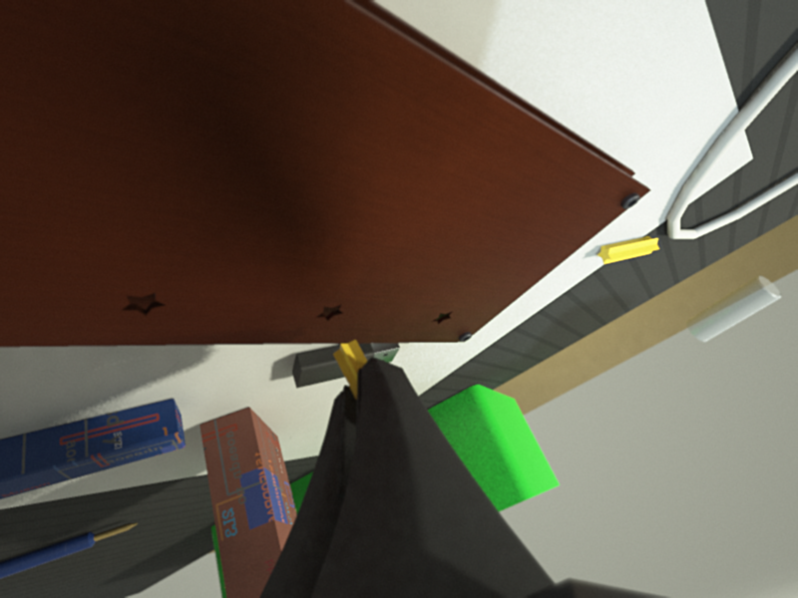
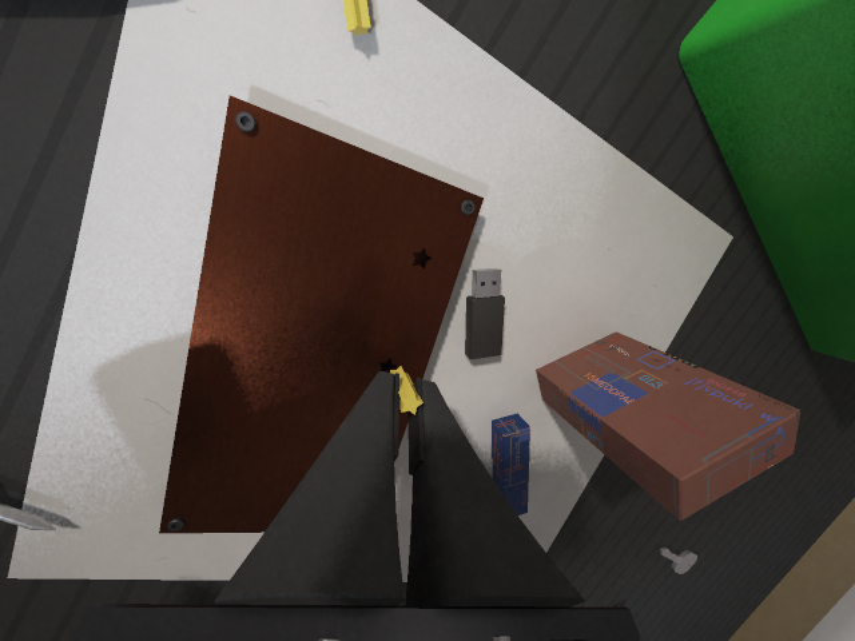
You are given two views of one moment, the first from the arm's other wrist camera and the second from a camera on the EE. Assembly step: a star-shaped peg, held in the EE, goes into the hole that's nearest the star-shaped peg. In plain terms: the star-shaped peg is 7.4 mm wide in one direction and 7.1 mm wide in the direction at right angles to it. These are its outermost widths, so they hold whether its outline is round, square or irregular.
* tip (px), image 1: (345,347)
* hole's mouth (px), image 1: (330,312)
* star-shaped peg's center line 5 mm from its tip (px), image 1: (353,362)
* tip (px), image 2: (398,374)
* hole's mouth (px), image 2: (387,367)
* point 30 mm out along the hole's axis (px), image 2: (403,406)
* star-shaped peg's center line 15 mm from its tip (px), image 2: (404,389)
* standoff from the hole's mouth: 11 mm
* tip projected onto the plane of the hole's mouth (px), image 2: (392,363)
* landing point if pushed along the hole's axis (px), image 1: (334,316)

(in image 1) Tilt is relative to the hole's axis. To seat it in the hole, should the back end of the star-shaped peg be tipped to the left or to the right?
left

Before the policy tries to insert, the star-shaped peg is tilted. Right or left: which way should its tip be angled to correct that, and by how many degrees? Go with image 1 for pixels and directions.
Right, 8 degrees

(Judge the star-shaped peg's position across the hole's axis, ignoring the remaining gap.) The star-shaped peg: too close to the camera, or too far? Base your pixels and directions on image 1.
Too far

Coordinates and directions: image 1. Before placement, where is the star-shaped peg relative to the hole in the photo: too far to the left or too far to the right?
It's too far to the right.

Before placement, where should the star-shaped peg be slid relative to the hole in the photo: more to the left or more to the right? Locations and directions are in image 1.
It should be slid more to the left.
